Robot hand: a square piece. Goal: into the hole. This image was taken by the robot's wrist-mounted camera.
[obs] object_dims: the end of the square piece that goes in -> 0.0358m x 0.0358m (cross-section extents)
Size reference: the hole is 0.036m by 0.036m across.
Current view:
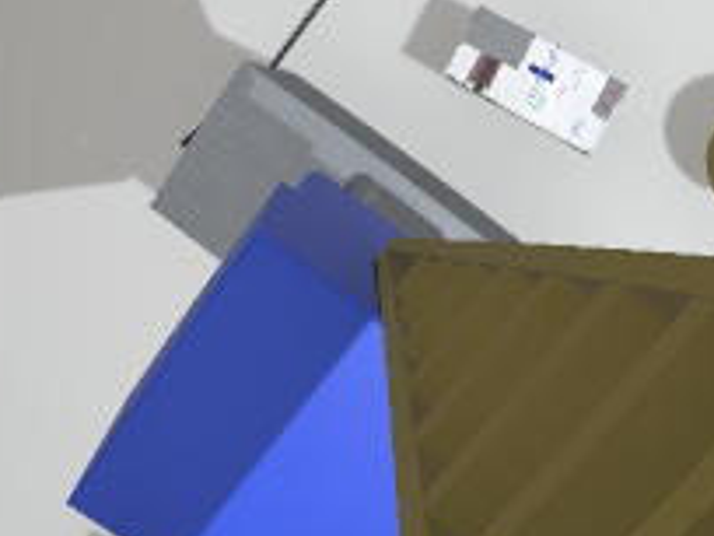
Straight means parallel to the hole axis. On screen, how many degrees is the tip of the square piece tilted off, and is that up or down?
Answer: 6°, up
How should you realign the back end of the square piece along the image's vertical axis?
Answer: Tilt it up
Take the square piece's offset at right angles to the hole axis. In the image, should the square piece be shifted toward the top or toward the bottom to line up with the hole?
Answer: Toward the bottom
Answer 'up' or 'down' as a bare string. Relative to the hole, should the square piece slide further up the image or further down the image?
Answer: down
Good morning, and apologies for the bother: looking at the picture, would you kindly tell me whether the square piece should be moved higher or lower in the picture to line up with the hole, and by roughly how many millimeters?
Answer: Lower, by 2.1 mm
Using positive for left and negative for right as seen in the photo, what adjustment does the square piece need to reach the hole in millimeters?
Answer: -6.2 mm
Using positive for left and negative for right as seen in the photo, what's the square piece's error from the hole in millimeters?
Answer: +6.2 mm
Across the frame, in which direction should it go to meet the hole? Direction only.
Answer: right
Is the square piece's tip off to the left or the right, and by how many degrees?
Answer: The left, 13°
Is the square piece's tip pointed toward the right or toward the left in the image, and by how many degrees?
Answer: Toward the left, 13°
